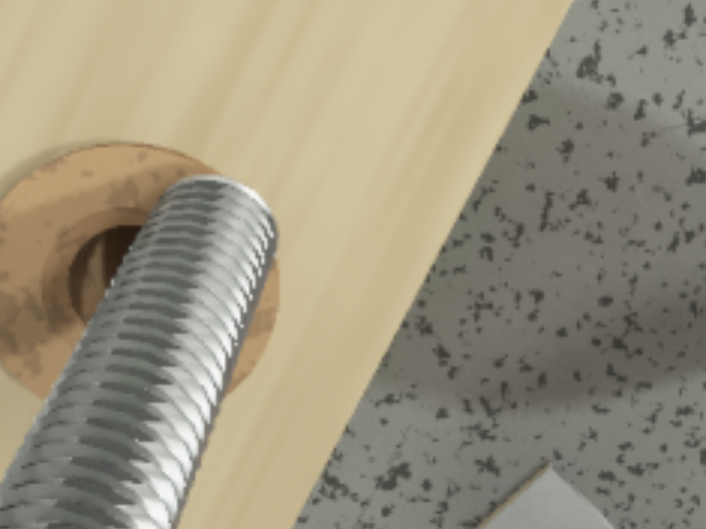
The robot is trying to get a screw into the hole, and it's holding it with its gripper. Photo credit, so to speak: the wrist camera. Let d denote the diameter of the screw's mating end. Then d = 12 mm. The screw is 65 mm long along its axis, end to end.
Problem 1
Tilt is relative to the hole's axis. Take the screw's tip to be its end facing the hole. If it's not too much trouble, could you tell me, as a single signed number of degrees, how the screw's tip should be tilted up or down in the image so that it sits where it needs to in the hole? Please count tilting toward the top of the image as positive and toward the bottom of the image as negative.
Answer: -21.8°
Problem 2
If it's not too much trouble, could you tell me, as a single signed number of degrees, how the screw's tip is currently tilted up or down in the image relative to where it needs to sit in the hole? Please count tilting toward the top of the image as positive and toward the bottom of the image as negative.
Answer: +21.8°
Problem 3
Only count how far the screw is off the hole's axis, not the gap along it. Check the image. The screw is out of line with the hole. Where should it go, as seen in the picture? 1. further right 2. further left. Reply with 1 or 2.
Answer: 2
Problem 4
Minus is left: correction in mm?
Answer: -8.9 mm
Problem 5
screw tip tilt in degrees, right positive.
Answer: 10.1
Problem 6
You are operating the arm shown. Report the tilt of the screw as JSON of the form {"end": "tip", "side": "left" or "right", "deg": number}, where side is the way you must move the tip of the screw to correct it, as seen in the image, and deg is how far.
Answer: {"end": "tip", "side": "left", "deg": 10.1}
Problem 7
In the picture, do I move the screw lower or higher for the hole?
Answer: Move it lower in the picture.
